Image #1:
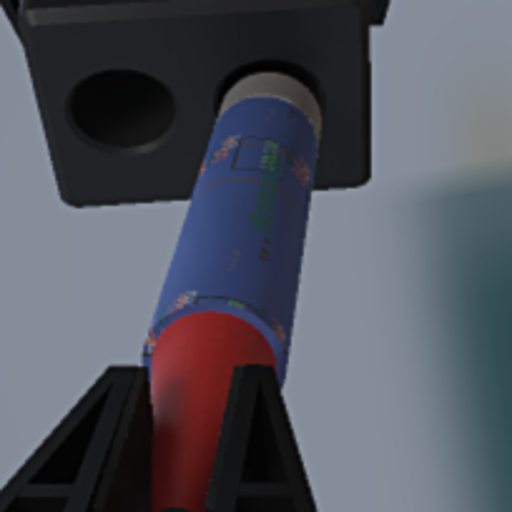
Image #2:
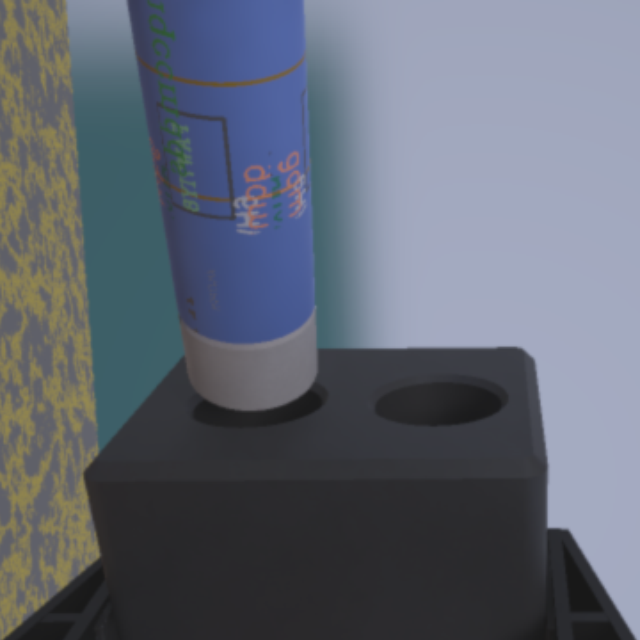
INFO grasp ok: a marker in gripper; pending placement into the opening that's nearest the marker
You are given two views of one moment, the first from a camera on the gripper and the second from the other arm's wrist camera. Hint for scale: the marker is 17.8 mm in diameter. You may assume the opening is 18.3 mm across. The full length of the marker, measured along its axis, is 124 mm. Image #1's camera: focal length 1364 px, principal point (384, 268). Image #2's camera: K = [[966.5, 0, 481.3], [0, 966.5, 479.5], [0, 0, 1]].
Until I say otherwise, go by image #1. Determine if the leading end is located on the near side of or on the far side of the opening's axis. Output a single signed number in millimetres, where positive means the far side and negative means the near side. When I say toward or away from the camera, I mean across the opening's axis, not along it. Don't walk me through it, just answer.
0

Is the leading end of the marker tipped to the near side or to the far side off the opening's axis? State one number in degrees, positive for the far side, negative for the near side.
+20

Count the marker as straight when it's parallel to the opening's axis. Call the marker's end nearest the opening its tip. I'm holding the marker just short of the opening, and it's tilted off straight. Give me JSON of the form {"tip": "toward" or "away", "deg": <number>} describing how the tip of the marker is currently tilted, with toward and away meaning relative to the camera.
{"tip": "away", "deg": 20}

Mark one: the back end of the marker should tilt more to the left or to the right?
right
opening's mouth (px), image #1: (269, 103)
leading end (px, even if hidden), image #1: (271, 118)
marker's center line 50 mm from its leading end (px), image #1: (241, 246)
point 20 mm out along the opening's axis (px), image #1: (275, 181)
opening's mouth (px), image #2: (257, 400)
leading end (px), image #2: (254, 372)
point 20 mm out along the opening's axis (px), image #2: (240, 261)
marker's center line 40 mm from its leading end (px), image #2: (226, 99)
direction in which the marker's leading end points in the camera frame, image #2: [-0.09, 0.68, 0.72]
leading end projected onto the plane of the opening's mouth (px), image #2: (257, 400)
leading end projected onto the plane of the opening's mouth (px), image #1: (270, 103)
